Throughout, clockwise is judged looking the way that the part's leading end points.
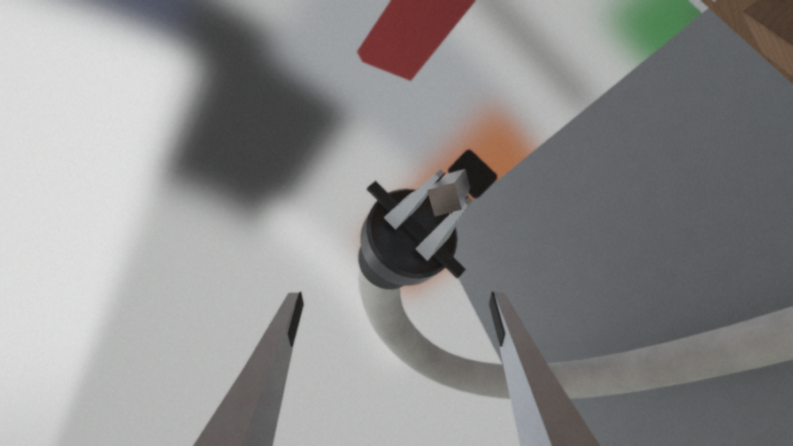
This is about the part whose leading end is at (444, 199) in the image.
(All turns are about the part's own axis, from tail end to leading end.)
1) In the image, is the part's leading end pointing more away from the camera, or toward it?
toward
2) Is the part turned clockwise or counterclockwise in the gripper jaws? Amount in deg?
31° counterclockwise
